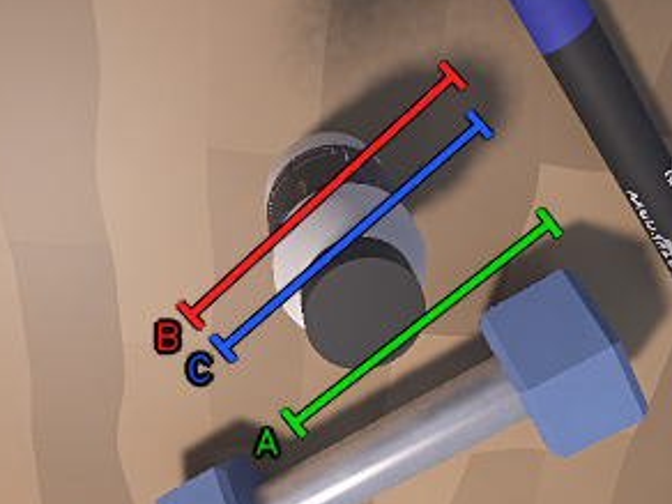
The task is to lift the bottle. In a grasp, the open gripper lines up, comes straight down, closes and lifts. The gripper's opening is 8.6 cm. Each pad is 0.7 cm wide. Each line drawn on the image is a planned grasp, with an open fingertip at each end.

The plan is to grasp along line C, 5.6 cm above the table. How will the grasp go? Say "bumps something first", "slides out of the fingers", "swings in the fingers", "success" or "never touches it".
success
